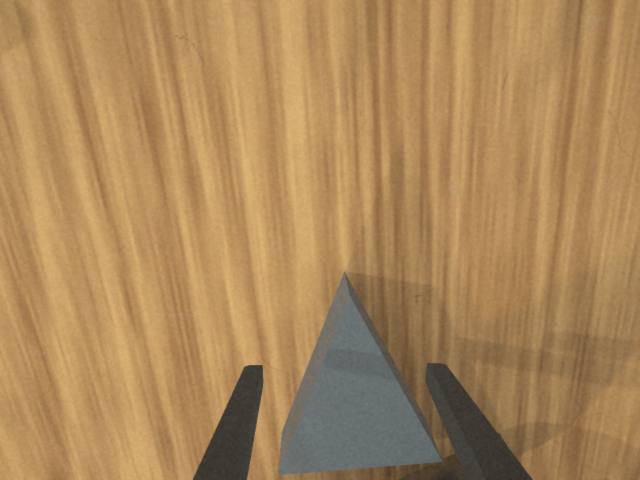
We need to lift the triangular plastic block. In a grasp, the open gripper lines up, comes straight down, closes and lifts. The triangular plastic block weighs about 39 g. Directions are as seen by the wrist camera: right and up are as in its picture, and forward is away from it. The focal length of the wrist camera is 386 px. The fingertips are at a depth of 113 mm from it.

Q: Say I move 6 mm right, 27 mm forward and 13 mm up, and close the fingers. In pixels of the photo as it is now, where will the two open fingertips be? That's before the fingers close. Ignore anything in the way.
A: (289, 312) and (421, 311)

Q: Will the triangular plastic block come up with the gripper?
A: Yes
